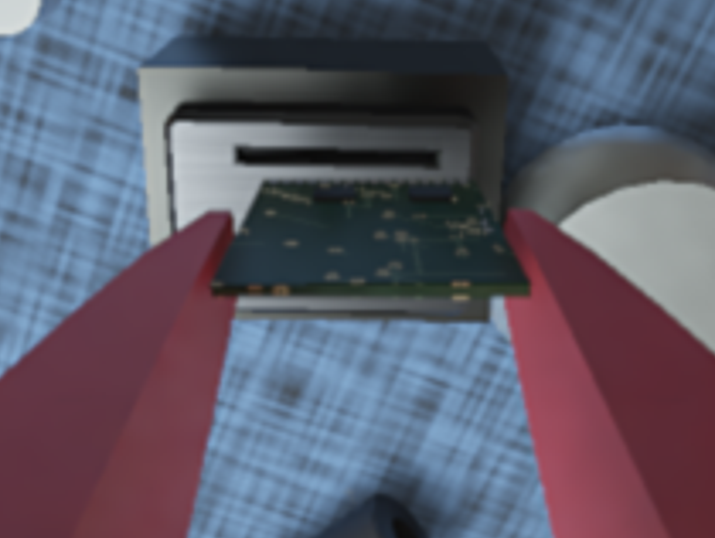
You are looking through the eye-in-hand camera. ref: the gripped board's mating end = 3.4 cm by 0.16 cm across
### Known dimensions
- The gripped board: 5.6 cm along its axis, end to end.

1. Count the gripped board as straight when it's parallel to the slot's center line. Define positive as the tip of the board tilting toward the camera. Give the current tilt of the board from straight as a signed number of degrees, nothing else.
-6

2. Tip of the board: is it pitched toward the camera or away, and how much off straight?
Away, 6°

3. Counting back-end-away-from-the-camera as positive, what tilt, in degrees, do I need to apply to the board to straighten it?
6 degrees

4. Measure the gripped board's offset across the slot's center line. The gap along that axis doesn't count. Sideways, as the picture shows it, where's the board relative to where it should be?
Too far right

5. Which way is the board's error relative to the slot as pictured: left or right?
Right

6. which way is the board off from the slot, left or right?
right
